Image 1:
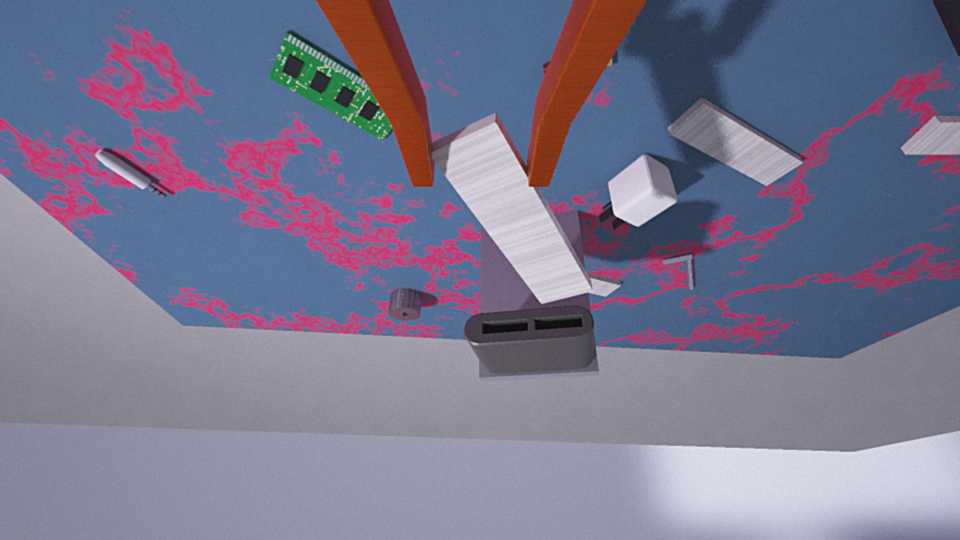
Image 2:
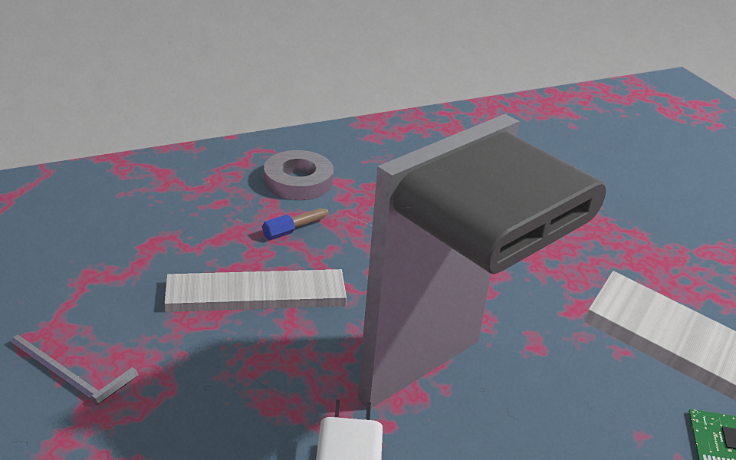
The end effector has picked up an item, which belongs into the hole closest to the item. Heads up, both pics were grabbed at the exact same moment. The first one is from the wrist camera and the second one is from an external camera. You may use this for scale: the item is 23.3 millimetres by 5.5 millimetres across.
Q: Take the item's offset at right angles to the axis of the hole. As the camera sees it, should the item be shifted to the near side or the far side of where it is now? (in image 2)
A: the far side
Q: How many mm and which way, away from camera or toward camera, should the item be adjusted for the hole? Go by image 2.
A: 5.8 mm away from the camera.
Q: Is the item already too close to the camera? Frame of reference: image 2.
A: Yes
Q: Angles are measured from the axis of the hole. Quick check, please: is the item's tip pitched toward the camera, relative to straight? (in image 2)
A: Yes
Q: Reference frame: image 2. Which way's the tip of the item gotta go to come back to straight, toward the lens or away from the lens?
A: Away
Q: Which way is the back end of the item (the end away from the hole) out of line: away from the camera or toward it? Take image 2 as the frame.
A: Away from the camera
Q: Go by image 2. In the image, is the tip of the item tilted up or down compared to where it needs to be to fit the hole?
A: down
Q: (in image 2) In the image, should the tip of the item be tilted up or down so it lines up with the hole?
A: up
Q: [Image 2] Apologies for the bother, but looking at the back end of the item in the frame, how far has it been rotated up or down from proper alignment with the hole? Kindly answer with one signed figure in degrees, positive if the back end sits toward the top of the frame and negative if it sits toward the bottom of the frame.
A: +5°
